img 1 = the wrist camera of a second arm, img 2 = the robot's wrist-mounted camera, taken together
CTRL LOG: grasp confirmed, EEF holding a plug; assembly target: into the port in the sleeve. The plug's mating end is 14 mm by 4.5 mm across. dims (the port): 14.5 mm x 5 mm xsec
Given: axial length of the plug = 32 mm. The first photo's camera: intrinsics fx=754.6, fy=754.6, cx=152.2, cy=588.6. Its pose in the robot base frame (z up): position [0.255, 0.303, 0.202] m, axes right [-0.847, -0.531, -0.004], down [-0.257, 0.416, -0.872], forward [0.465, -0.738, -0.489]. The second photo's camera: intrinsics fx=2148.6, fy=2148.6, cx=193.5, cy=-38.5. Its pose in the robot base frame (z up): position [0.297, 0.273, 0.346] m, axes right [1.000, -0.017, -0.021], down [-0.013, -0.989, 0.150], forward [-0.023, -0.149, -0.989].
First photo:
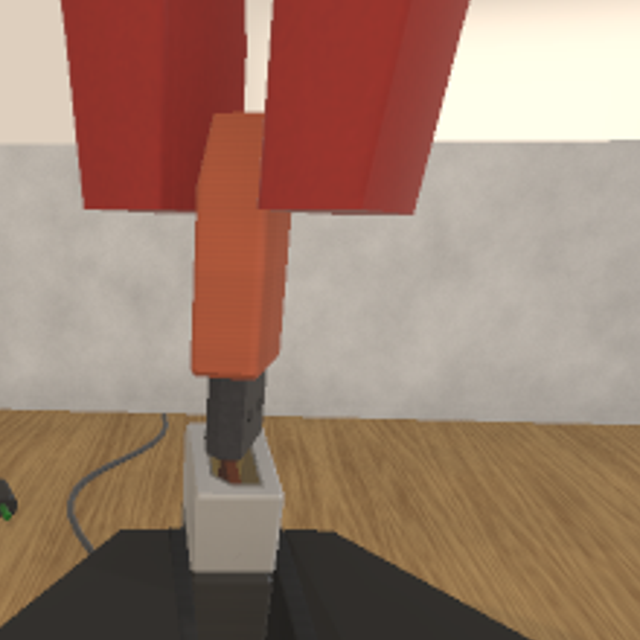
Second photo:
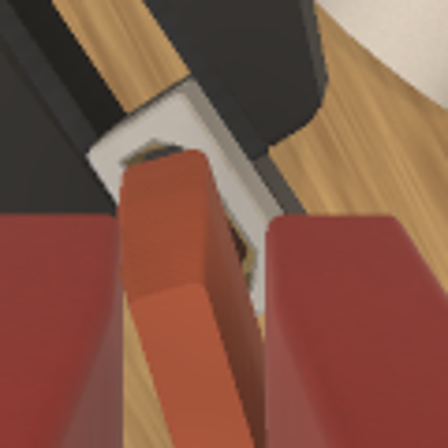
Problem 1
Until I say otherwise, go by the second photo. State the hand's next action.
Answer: Swing the plug's back end 6° left and 9° up in the image, pivoting on its leading end. Turn it 18° counterclockwise, as seen from its back end. Then push it straight in.
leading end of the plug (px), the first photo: [232, 445]
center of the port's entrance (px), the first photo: [231, 455]
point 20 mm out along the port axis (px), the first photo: [246, 278]
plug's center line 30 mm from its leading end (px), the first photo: [251, 150]
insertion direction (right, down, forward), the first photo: [-0.02, 0.81, 0.59]
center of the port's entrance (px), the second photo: [196, 218]
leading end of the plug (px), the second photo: [193, 222]
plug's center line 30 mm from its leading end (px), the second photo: [193, 367]
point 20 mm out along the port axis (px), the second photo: [168, 267]
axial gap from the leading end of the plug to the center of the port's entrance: 1 mm
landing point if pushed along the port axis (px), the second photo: [195, 219]
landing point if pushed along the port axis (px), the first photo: [232, 455]
